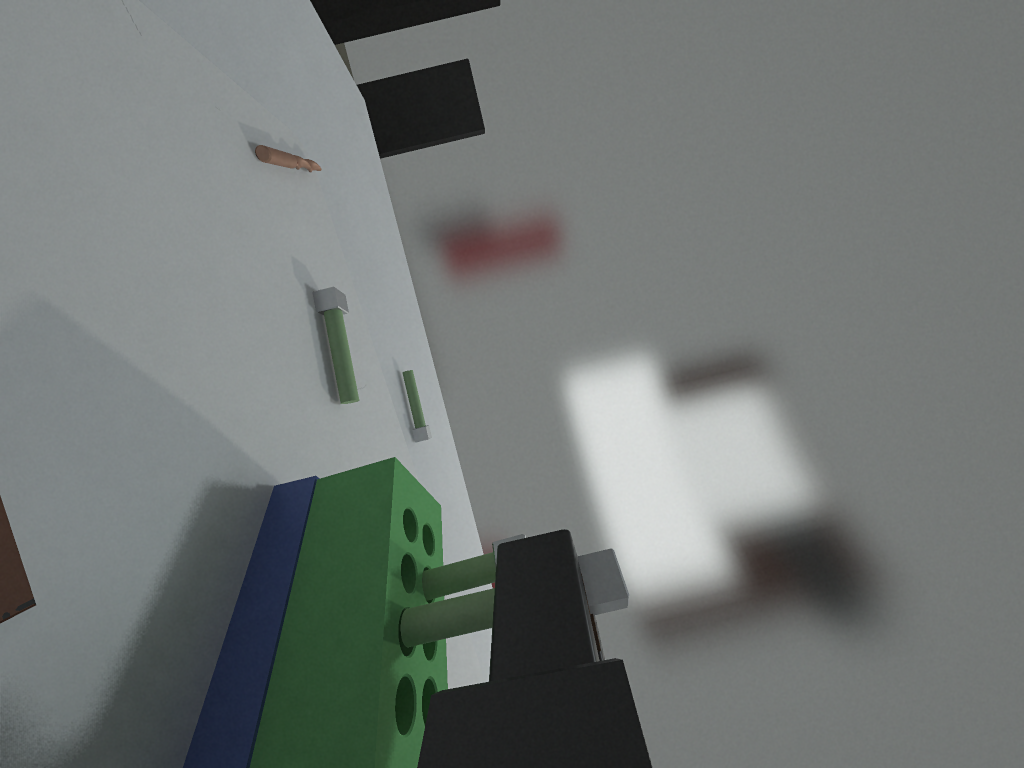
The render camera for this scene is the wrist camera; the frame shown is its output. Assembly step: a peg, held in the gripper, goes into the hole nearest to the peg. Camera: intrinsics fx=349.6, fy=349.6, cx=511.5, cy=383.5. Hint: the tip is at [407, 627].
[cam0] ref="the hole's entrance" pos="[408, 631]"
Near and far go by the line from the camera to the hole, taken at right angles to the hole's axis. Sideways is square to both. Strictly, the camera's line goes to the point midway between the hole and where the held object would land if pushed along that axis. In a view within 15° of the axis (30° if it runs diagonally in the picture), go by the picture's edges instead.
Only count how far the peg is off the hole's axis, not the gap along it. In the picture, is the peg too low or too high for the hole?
It's too high in the picture.

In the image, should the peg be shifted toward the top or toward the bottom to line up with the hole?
Toward the bottom
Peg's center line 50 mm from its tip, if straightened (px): [582, 581]
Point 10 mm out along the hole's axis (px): [442, 622]
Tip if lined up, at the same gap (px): [409, 631]

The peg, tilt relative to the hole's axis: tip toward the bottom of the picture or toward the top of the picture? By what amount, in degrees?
Up, 1°
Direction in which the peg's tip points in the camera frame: [-0.96, 0.26, 0.05]
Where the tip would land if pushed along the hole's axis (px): [407, 627]
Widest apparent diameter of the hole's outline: 47 px
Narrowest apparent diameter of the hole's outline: 17 px
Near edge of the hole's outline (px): [399, 633]

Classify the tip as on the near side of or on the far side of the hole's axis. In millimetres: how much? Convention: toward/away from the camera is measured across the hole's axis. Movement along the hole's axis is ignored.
Near side, 0.7 mm
